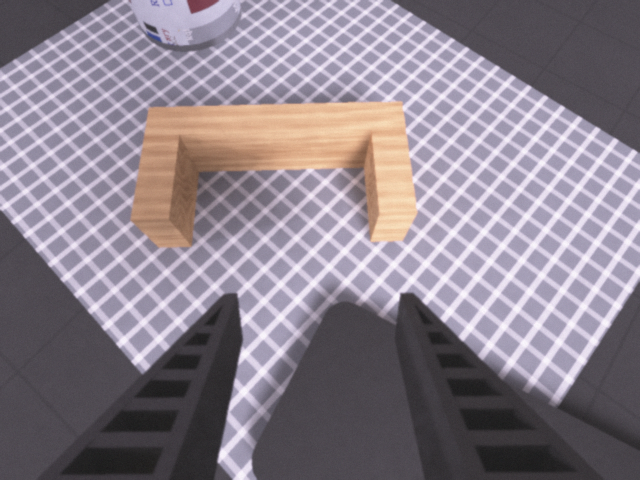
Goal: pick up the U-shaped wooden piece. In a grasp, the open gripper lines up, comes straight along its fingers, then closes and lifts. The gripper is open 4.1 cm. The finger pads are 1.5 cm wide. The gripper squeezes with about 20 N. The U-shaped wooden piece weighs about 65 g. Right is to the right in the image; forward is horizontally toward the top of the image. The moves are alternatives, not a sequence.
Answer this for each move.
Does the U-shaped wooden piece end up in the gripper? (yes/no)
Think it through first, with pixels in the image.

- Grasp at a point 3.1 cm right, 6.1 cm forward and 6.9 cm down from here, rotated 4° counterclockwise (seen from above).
Open fingertips: [342, 221] and [426, 215]
Their height above the table: 1.1 cm
Way in: clear.
The fingers overlap it by 1.6 cm from their tips.
Width at the pads: 1.6 cm
Once gripped, the pads press on it head-on.
Weight: about 65 g
Center of mass: [278, 159]
The pads can hold that.
Answer: yes

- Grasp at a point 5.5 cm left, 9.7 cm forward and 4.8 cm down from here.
Open fingertips: [157, 129] and [245, 128]
Their height above the table: 3.2 cm
Way in: a finger hits the U-shaped wooden piece at [153, 149].
Answer: no

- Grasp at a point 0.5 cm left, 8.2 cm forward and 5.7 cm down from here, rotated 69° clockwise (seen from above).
Open fingertips: [293, 134] and [323, 203]
Their height above the table: 2.3 cm
Way in: a finger hits the U-shaped wooden piece at [244, 132].
Answer: no

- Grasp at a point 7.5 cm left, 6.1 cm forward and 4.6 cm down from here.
Open fingertips: [95, 194] and [191, 194]
Their height above the table: 3.4 cm
Way in: clear.
The fingers overlap it by 0.6 cm from their tips.
Width at the pads: 1.5 cm
Once gripped, the pads press on it head-on.
Weight: about 65 g
Center of mass: [278, 159]
The pads can hold that.
Answer: yes

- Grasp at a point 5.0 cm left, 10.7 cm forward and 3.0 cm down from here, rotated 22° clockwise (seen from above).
Open fingertips: [162, 71] and [246, 98]
Their height above the table: 5.0 cm
Way in: clear.
Between the pads: nothing. They close 1.5 cm to the side of it.
Answer: no

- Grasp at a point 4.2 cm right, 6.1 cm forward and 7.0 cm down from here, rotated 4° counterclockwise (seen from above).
Open fingertips: [364, 221] and [447, 215]
Their height above the table: 1.0 cm
Way in: clear.
The fingers overlap it by 1.6 cm from their tips.
Width at the pads: 1.5 cm
Once gripped, the pads press on it head-on.
Weight: about 65 g
Center of mass: [278, 159]
The pads can hold that.
Answer: yes

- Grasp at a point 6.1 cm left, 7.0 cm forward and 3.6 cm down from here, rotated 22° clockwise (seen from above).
Open fingertips: [127, 148] and [214, 179]
Their height above the table: 4.4 cm
Way in: clear.
Between the pads: nothing. They close 0.7 cm to the side of it.
Answer: no
